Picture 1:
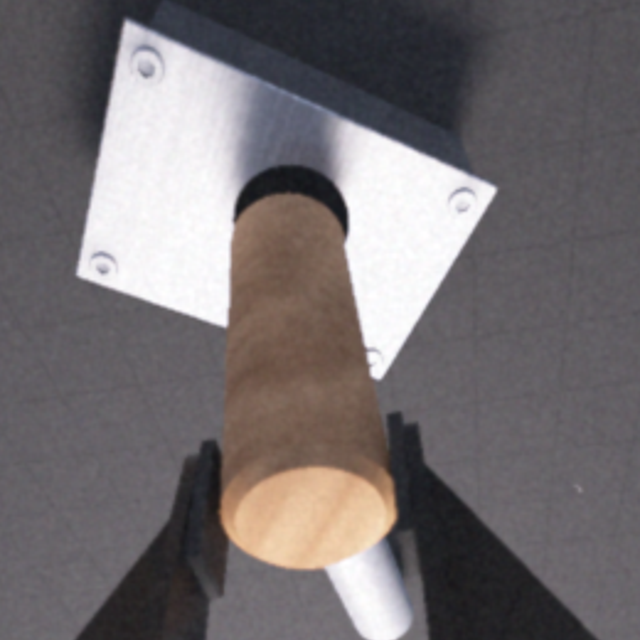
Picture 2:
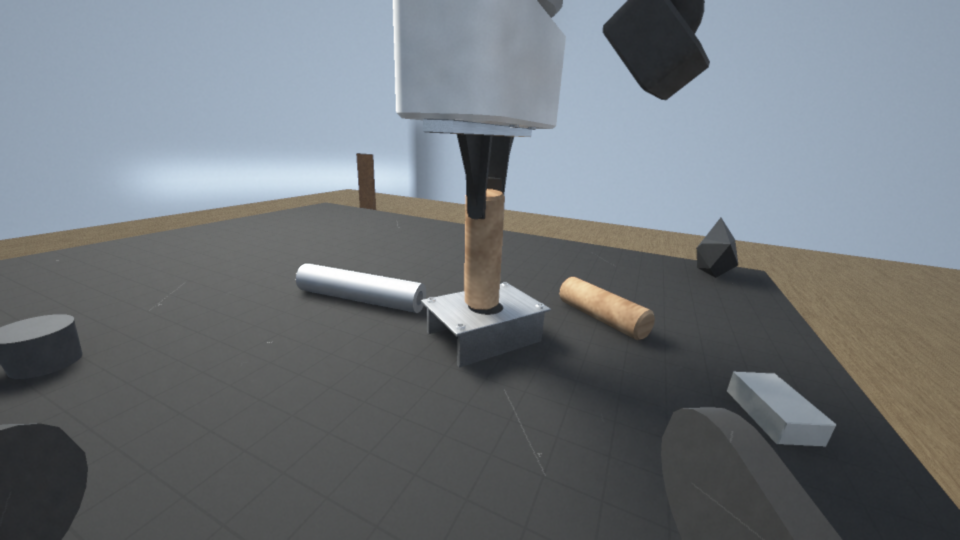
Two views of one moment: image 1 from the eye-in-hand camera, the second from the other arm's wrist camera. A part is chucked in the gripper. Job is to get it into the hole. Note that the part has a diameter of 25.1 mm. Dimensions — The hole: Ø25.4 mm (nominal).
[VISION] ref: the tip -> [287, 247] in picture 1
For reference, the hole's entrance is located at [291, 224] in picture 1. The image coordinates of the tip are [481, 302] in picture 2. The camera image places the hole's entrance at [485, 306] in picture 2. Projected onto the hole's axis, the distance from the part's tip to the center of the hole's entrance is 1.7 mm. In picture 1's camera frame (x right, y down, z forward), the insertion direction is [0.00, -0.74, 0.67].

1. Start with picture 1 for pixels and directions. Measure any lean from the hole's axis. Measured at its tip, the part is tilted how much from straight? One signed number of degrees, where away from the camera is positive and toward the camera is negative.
+2°

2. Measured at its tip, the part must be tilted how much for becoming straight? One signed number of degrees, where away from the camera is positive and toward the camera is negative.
-2°

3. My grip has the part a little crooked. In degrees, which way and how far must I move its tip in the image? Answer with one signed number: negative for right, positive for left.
-4°

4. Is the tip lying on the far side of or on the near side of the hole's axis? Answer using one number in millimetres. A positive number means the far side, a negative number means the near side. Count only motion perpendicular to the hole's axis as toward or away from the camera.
+4.4

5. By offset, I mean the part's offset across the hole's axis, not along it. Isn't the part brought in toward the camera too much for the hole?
No
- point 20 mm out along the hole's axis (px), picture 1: [288, 274]
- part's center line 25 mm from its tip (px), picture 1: [292, 310]
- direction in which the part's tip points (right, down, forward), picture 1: [-0.07, -0.72, 0.69]
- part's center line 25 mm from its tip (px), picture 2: [482, 270]
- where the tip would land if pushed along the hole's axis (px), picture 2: [481, 304]
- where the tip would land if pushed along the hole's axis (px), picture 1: [287, 243]
